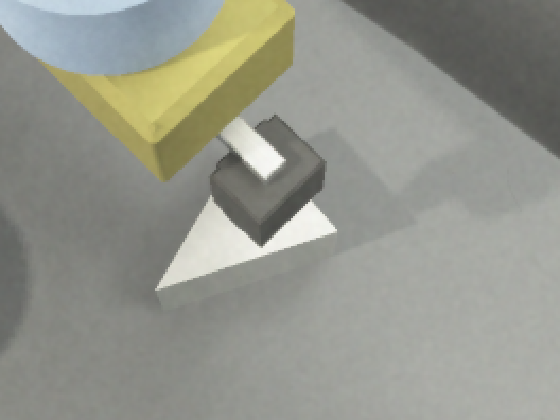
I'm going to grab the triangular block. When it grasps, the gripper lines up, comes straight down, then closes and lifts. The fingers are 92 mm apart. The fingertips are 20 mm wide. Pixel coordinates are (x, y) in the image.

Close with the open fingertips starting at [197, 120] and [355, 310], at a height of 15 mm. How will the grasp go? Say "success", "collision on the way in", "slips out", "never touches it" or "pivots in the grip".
success
